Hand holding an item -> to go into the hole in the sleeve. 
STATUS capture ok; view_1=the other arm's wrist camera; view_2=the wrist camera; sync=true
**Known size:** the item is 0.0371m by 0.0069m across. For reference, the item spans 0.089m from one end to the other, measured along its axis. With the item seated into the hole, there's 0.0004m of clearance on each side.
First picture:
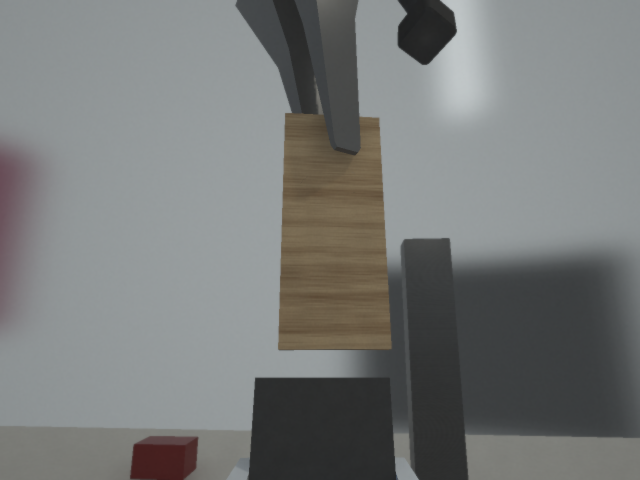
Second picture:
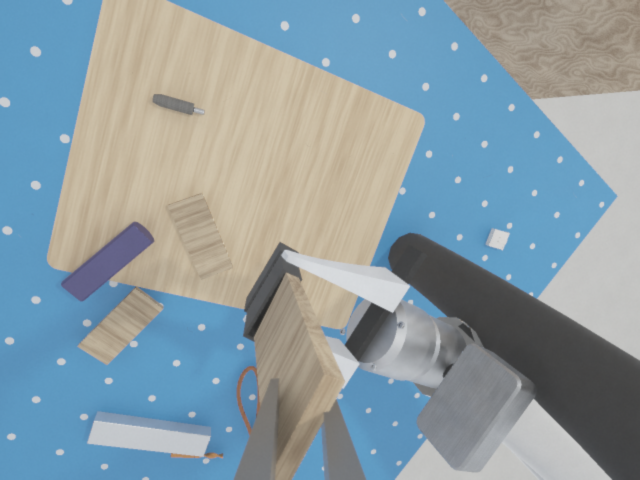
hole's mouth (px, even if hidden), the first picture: x=322, y=378
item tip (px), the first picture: x=334, y=349
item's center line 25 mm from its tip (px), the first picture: x=333, y=276
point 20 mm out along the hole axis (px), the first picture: x=322, y=316
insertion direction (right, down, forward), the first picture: [0.00, 0.92, -0.38]
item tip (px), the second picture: x=276, y=307
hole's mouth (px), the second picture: x=272, y=308
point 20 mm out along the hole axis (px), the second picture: x=272, y=323
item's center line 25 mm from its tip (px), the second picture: x=281, y=330
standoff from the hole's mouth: 9.0 mm
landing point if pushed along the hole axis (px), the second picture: x=276, y=301
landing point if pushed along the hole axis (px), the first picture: x=334, y=378
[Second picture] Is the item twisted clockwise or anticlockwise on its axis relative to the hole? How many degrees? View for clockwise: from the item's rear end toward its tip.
5° anticlockwise
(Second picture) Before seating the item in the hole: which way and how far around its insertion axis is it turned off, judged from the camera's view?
counterclockwise 5°
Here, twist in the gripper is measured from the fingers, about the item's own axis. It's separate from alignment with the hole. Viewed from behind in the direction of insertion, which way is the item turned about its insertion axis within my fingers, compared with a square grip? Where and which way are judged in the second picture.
Clockwise
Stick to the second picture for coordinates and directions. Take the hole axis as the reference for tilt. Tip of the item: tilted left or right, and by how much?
Left by 5°
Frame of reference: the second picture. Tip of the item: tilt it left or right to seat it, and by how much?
Right by 5°
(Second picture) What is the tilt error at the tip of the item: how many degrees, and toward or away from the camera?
3° toward the camera
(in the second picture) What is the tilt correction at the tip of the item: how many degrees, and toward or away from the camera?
3° away from the camera
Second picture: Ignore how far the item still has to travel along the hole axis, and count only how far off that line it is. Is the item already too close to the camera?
Yes
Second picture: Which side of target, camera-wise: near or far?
Near.
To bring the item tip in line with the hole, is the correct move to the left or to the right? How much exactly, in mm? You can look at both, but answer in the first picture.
4.0 mm left
